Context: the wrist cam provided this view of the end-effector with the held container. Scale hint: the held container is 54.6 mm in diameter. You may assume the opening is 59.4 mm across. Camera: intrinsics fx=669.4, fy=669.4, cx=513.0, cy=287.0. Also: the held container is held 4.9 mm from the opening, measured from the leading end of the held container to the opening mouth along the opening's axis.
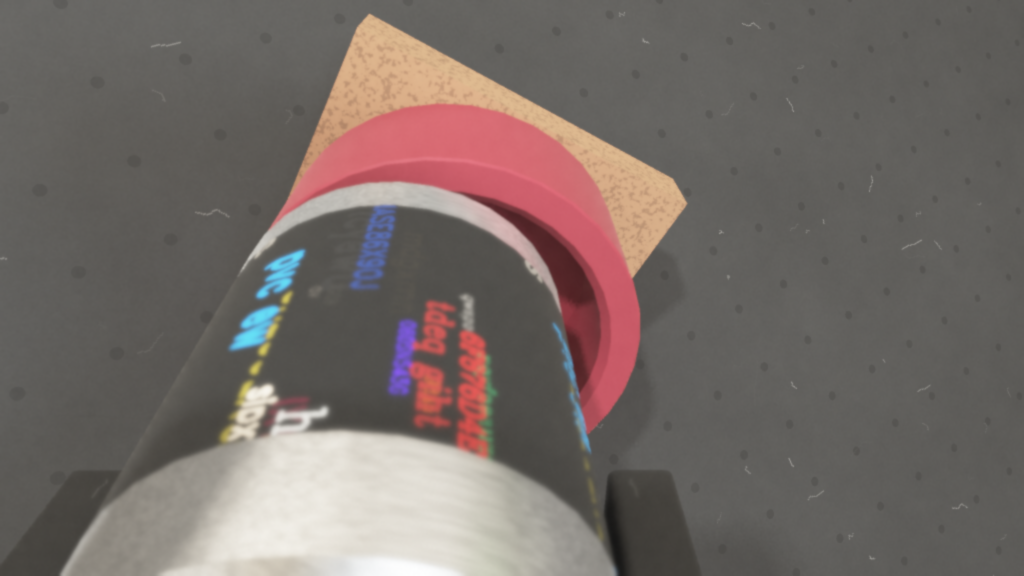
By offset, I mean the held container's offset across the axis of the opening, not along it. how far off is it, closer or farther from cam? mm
closer, 7 mm
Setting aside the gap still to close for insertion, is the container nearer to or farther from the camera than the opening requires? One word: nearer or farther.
nearer
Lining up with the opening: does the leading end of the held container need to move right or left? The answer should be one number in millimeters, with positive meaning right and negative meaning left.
8
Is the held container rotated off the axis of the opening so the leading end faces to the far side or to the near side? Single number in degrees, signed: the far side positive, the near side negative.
0.7
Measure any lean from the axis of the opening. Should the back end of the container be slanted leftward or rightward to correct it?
It should be slanted leftward.
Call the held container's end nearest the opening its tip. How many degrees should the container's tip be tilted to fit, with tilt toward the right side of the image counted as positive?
1.6°
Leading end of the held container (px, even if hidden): [403, 324]
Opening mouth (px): [443, 345]
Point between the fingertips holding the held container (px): [380, 523]
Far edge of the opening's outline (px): [423, 458]
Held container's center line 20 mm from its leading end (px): [391, 400]
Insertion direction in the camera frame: [-0.02, -0.53, 0.85]
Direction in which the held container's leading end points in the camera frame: [-0.05, -0.52, 0.85]
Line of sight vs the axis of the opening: 36.9 deg
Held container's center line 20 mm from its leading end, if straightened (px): [387, 401]
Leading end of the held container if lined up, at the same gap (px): [441, 362]
